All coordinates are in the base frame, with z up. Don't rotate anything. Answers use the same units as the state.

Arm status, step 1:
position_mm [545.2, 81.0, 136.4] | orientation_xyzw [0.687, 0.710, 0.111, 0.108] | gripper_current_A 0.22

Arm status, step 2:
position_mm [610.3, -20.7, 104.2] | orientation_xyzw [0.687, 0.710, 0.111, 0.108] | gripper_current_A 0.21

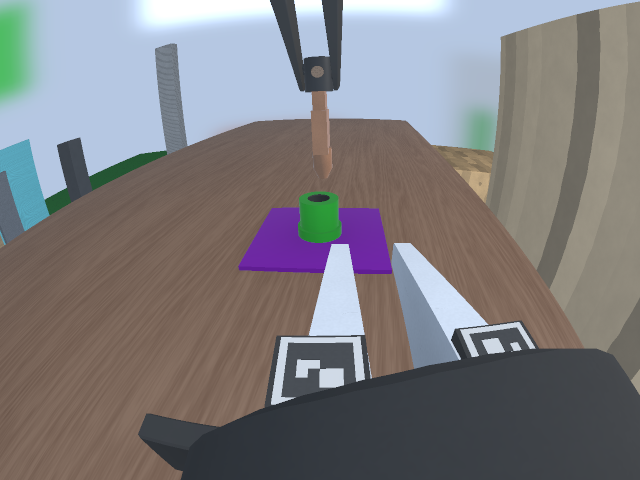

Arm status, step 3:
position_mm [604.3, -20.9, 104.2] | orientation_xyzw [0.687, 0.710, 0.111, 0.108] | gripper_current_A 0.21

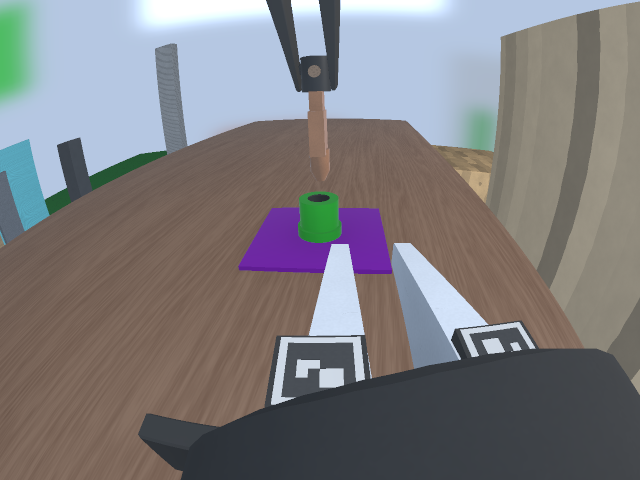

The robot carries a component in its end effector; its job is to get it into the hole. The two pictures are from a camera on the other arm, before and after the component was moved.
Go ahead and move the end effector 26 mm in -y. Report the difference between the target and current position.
[0.0, -26.0, 0.0]
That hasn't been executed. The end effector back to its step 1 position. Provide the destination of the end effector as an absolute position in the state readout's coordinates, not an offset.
[545.2, 81.0, 136.4]
